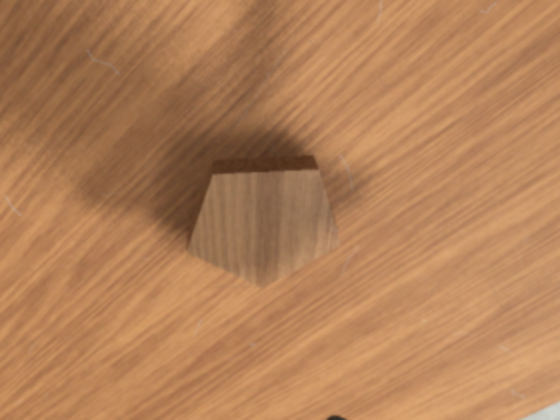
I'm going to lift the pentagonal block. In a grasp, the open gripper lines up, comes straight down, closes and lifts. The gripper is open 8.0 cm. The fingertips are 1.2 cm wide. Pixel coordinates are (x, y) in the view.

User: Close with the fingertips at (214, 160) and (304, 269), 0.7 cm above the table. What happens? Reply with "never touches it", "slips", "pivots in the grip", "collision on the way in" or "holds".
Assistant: holds
